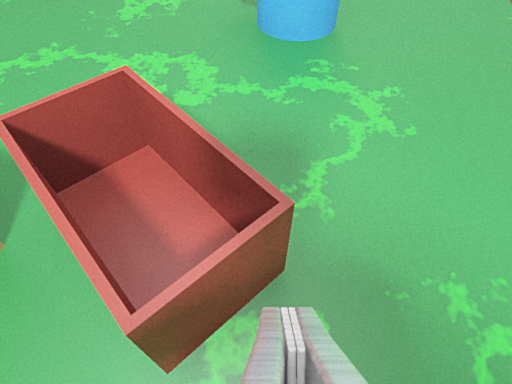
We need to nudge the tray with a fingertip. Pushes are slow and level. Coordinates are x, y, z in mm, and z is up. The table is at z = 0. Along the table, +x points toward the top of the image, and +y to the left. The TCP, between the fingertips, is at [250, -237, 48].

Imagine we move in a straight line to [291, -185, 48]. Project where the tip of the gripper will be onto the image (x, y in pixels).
[147, 227]

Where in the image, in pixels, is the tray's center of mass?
[146, 205]

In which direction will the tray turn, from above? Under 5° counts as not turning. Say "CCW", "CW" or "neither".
CW
